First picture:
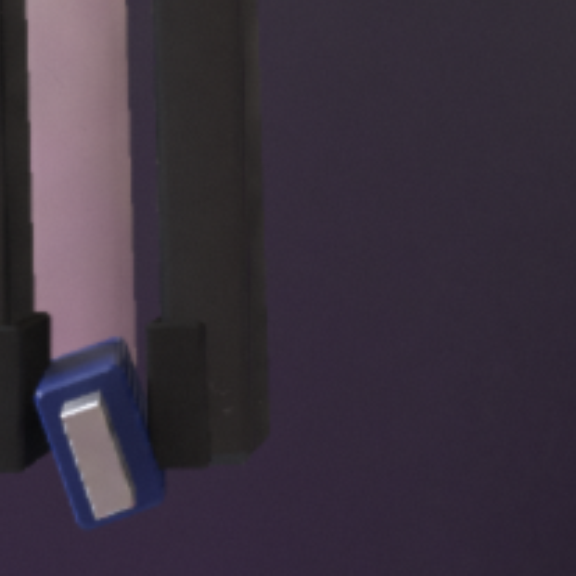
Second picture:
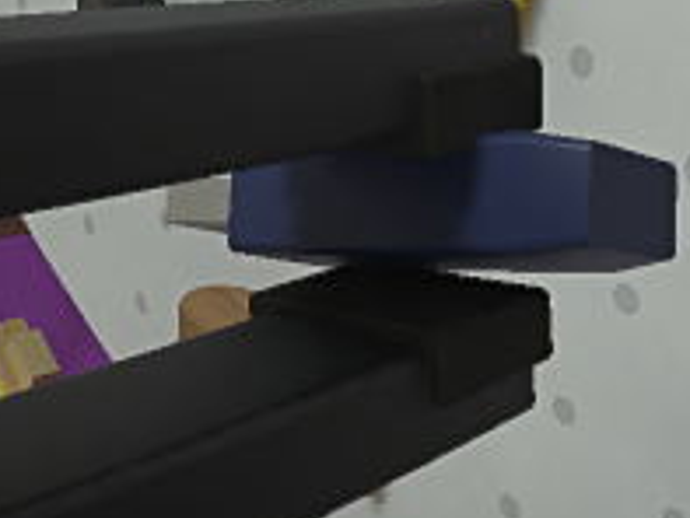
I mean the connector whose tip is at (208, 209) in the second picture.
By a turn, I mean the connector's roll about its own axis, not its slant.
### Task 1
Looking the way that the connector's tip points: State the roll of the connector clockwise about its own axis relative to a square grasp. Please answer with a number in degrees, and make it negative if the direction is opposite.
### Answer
17
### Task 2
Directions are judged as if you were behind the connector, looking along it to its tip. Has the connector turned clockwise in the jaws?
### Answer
Yes
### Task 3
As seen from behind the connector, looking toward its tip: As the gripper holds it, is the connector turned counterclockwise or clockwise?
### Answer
Clockwise
